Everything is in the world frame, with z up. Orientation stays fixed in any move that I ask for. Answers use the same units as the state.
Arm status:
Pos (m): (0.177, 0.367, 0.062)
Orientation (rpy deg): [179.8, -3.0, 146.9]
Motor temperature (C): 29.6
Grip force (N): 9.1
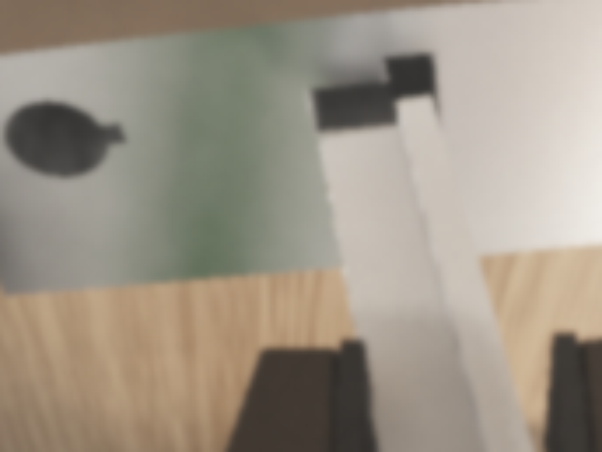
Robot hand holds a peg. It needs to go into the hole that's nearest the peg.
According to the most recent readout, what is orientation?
[179.8, -3.0, 146.9]
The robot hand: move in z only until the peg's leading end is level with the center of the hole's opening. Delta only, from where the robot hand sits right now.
(0.000, 0.000, -0.004)
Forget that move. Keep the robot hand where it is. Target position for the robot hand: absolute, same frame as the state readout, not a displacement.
(0.177, 0.367, 0.062)
